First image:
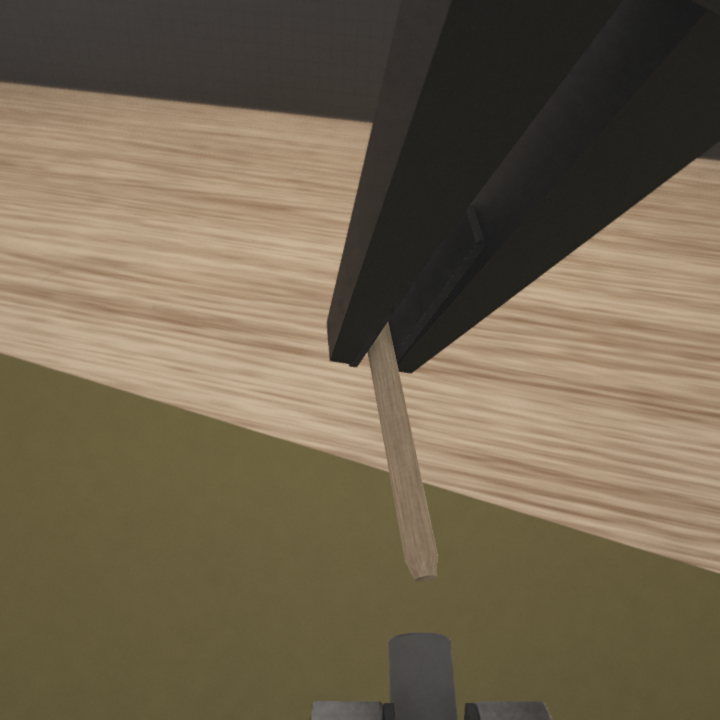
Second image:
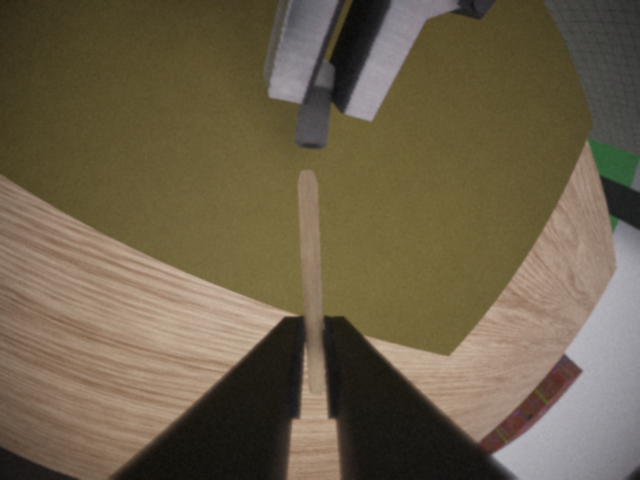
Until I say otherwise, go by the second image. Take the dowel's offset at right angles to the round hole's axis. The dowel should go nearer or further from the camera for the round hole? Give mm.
Further, 3 mm.
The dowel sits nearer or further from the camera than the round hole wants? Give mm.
Nearer, 3 mm.
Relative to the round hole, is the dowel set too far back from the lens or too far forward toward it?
Too far forward toward the lens, 3 mm.
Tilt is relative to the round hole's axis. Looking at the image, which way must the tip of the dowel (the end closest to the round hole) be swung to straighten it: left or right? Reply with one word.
right
